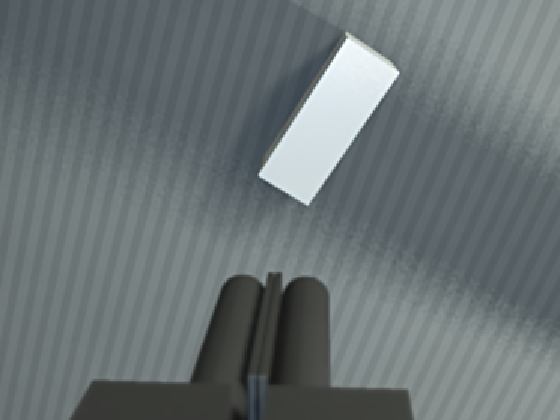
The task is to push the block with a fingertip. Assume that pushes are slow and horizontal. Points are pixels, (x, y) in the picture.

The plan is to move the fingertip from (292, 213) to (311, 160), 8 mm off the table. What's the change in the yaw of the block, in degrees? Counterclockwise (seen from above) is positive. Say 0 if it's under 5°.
0
